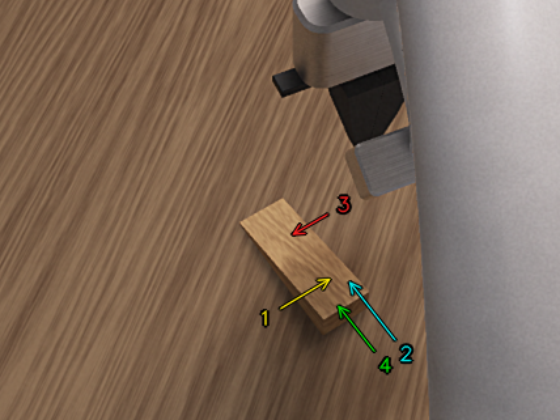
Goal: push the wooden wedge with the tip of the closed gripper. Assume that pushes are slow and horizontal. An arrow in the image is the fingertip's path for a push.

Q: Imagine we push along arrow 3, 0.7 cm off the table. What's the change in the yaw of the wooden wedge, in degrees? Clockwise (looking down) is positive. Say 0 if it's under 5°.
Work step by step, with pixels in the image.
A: The push goes from [327, 214] to [293, 234].
In the image, it goes mostly left.
The center of mass is at [313, 274].
The push's line passes above the center of mass.
Pushing left, above the center of mass, turns it counterclockwise.
Answer: -17
